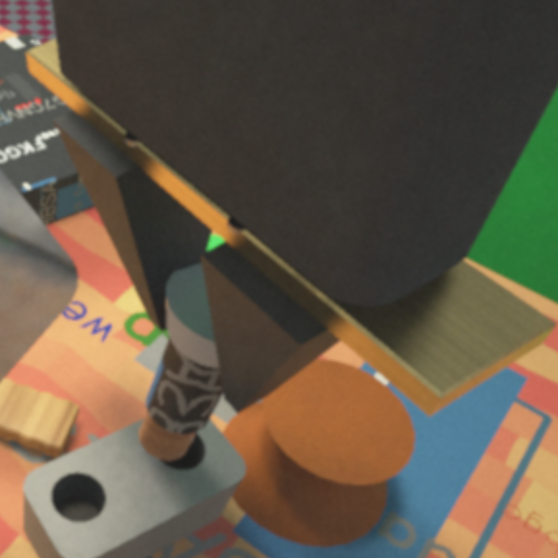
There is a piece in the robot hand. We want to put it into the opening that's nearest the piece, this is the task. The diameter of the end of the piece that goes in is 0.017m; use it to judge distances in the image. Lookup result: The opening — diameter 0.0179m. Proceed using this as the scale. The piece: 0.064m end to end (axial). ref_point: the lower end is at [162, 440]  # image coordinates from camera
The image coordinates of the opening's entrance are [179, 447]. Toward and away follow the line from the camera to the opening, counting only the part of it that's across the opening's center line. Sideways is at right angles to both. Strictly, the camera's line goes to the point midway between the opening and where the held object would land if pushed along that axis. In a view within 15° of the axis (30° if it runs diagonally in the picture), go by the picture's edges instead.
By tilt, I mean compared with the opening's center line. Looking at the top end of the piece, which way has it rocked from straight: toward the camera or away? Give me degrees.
Away from the camera, 4.6°

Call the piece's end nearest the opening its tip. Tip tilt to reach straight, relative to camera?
4.6° away from the camera.
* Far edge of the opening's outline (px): [186, 427]
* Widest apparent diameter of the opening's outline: 53 px
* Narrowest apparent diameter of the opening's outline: 43 px
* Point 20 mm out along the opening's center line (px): [192, 415]
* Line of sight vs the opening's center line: 33.4°
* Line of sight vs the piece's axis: 38.0°
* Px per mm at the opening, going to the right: 3.0
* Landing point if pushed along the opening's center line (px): [161, 445]
